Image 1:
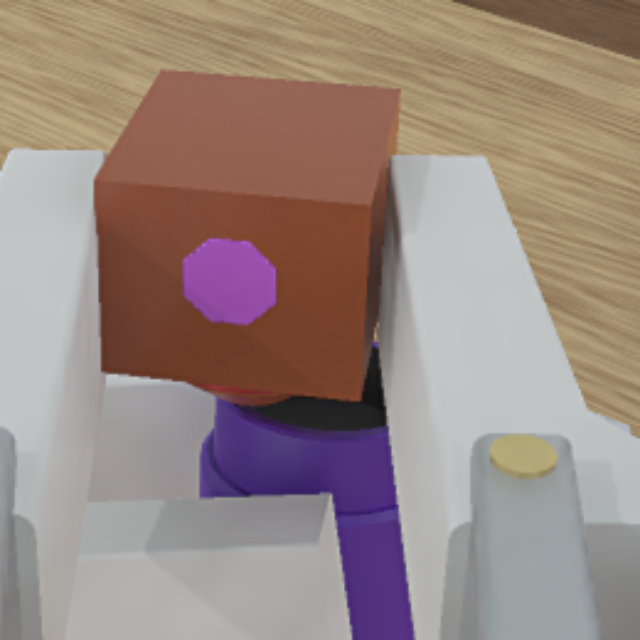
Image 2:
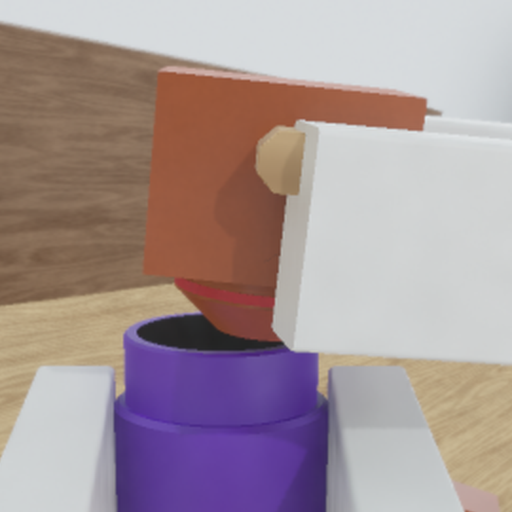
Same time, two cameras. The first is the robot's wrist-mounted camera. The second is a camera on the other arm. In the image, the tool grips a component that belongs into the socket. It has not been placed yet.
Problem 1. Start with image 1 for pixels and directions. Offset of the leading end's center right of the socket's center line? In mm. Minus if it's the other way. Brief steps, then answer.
Leading end at [252, 378], socket at [329, 382]
Gap along the axis ≈ 1.9 mm
Pushed straight in, it lands at [251, 393]
Its miss has a component of 77.4 px left
Scale that way ≈ 9.32 px/mm
Offset = 77.4 / 9.32 = 8.3 mm
Answer: -8.3

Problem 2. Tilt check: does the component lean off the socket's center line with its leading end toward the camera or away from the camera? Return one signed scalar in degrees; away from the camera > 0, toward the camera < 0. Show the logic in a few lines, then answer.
If it were straight, the component would be seen about 63° from end-on
It's seen about 57° from end-on
Its rear end leans 63 - 57 = 6° toward the camera, so its leading end points away from the camera
Answer: +6

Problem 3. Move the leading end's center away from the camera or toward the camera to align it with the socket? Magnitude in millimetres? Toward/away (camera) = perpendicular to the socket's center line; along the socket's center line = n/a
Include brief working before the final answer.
Image 1: leading end at [252, 378], socket at [329, 382]
Image 2: leading end at [259, 330], socket at [221, 331]
Let g be the gap along the axis, d the offset away from image 1's camera, and s the offset to the right in image 1
s ≈ -8.3 mm
In image 1 it looks -0.1 mm out along the axis: 0.89 g + 0.46 d + 0.01 s = -0.1
In image 2 it looks 4.6 mm across the axis (right is positive): -0.99 d - 0.13 s = 4.6
Solving: g = 1.8 mm, d = -3.6 mm
Answer: Away, 3.6 mm
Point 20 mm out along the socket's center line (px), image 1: [340, 210]
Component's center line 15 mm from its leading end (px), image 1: [254, 253]
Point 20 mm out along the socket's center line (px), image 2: [221, 167]
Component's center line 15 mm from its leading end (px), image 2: [273, 203]
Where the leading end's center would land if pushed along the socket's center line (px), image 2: [259, 345]
